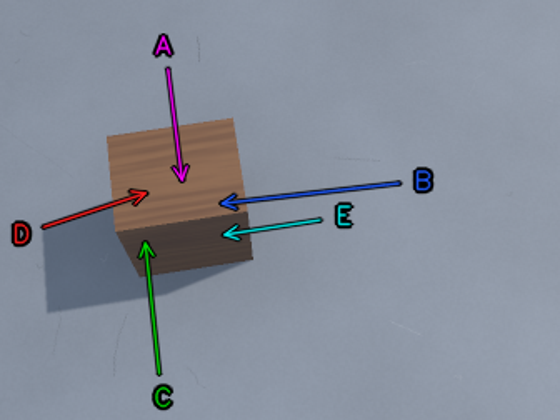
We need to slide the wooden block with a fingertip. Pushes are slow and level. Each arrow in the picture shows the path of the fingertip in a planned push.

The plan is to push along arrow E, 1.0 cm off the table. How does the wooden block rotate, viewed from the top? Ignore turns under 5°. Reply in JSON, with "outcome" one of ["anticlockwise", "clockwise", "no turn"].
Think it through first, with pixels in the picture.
The push goes from (320, 220) to (224, 234).
In the picture, it goes mostly left.
The center of mass is at (184, 201). Projected to the push's height, it's at (187, 211).
The push's line passes below the center of mass.
Pushing left, below the center of mass, turns it clockwise.
Answer: {"outcome": "clockwise"}
